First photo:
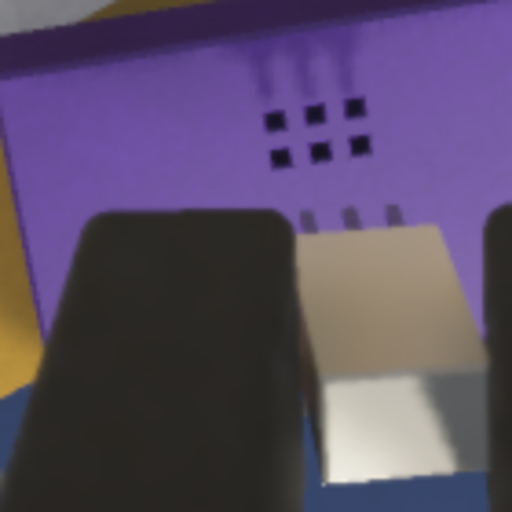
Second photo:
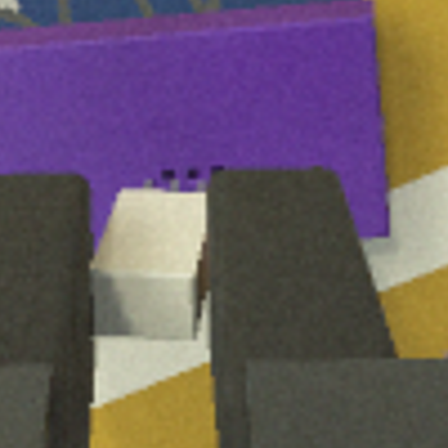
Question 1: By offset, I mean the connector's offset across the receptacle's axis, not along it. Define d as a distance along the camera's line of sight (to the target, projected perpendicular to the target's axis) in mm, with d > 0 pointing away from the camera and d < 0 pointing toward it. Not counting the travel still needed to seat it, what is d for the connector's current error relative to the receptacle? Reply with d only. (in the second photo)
-2.4
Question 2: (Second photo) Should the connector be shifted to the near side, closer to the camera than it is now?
No
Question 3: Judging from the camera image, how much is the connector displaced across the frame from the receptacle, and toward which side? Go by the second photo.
1.5 mm toward the left
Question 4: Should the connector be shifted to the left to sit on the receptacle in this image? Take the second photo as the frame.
No
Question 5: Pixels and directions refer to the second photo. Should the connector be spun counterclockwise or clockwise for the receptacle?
Counterclockwise
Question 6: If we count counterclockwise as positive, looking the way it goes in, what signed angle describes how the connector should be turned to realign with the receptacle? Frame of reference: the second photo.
5.8°
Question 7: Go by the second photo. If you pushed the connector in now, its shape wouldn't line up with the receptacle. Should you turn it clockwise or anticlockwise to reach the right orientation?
Turn it anticlockwise.
